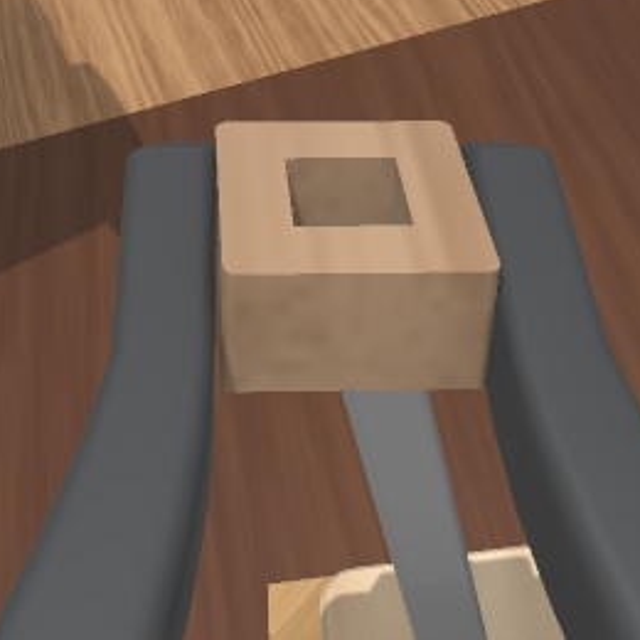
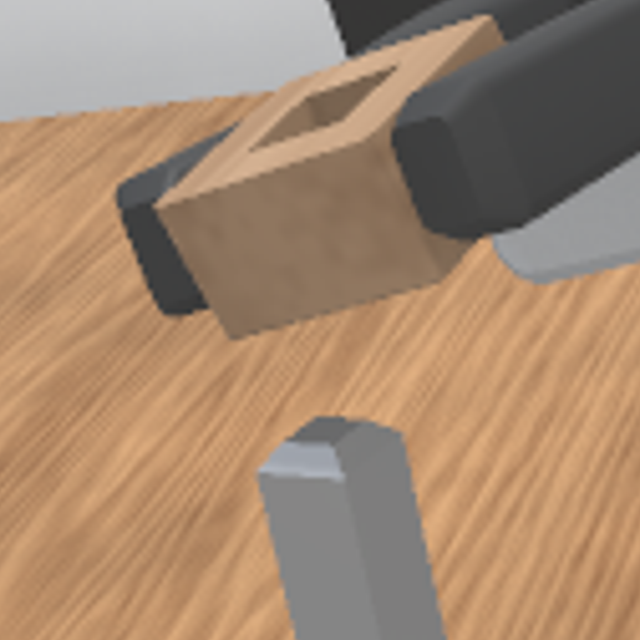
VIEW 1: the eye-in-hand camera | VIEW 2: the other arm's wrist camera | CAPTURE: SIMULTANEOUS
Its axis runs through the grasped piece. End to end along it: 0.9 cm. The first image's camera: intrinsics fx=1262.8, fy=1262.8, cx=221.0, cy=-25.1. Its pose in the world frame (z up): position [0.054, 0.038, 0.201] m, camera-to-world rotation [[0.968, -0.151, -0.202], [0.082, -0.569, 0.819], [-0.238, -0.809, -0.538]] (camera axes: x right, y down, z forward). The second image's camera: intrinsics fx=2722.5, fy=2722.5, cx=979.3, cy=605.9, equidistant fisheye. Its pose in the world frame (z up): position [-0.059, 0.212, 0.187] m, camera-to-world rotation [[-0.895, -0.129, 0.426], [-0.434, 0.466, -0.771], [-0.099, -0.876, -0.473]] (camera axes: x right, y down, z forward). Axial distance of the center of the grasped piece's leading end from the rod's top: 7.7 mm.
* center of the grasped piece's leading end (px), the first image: [338, 304]
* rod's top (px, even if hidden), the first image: [356, 276]
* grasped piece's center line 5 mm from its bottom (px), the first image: [342, 245]
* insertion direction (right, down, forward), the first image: [0.24, 0.81, 0.54]
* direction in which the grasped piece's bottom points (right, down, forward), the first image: [-0.01, 0.90, 0.43]
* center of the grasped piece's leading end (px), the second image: [394, 244]
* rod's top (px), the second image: [324, 430]
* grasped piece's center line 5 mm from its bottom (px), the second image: [356, 172]
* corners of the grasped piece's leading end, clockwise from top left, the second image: [352, 210], [563, 147], [443, 284], [224, 345]
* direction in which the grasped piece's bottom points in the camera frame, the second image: [0.37, 0.80, 0.48]
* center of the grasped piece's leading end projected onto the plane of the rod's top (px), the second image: [418, 364]
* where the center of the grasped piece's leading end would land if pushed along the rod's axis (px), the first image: [359, 377]
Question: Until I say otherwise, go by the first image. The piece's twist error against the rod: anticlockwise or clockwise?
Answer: The twist error is anticlockwise.
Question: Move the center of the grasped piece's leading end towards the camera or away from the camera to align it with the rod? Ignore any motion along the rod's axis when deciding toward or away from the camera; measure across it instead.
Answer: away
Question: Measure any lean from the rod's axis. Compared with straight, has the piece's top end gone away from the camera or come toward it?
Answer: Away
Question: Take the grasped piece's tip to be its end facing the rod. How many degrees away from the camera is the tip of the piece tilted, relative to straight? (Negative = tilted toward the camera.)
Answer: -6°
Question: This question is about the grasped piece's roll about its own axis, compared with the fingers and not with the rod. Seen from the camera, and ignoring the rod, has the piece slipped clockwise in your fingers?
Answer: No
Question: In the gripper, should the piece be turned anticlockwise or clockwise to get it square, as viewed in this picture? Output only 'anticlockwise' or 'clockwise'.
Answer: clockwise
